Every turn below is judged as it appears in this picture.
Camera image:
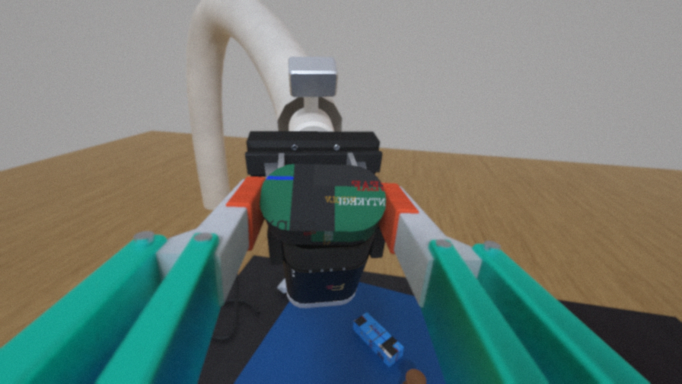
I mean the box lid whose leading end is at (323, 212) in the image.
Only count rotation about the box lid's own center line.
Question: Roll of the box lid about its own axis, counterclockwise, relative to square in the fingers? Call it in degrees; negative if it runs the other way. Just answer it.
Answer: 0

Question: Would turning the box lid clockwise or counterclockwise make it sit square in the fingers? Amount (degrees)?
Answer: 0°
